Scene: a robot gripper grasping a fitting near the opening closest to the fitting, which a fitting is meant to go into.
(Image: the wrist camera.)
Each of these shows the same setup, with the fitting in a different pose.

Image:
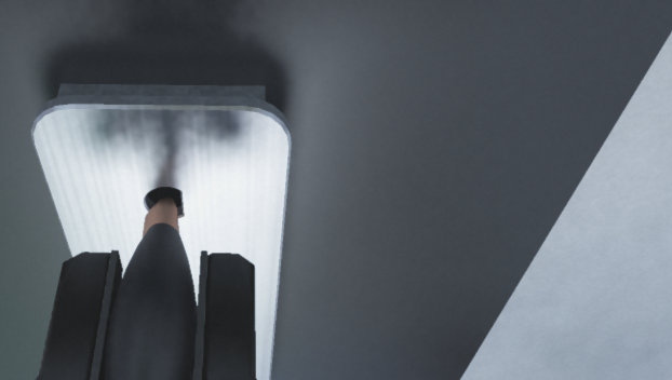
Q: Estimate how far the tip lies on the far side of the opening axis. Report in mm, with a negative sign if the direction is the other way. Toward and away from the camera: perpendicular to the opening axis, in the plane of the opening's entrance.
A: 0
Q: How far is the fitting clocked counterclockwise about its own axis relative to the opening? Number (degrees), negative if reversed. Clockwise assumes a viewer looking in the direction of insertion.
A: 0
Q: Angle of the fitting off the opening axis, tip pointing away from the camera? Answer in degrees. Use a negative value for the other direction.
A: 0
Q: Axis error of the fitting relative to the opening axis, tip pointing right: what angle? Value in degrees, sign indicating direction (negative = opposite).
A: 0
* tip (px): (167, 204)
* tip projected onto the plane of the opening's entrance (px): (168, 203)
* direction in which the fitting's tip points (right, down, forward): [0.00, -0.80, 0.61]

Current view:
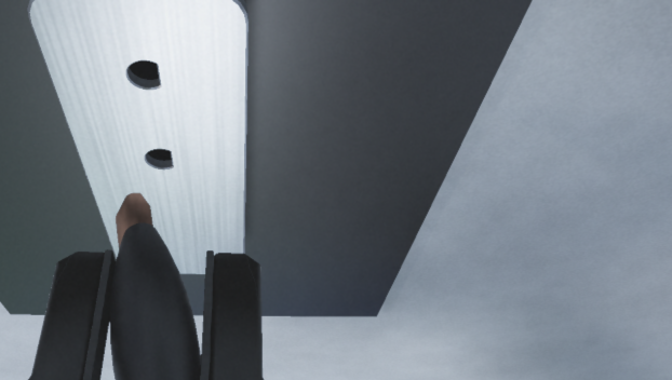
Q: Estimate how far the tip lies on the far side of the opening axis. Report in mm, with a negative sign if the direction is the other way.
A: -5
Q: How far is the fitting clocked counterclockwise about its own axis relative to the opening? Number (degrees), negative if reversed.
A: -8
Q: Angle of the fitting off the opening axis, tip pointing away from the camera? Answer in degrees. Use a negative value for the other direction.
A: 4
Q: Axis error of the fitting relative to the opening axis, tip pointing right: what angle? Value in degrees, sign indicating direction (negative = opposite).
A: -11
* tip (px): (135, 198)
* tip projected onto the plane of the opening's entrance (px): (149, 53)
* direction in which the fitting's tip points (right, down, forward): [-0.20, -0.85, 0.48]

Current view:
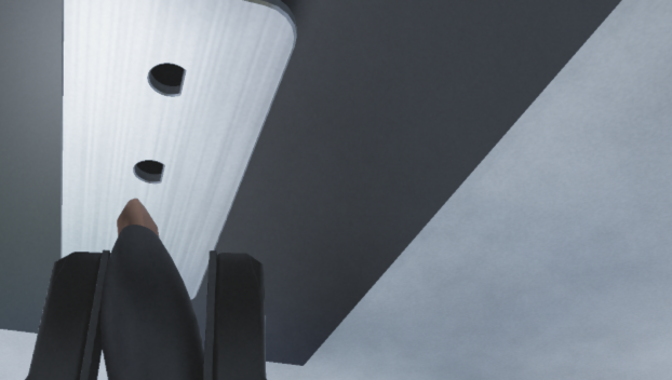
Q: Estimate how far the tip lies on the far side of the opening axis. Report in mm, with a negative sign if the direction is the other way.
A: 4
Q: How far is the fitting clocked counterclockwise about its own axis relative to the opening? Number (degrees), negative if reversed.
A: 34
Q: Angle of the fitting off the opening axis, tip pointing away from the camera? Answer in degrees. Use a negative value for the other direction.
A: 8
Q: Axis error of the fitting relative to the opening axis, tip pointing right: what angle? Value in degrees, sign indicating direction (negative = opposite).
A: -11
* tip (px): (136, 205)
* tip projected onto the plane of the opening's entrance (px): (152, 94)
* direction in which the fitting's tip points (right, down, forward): [-0.20, -0.79, 0.58]
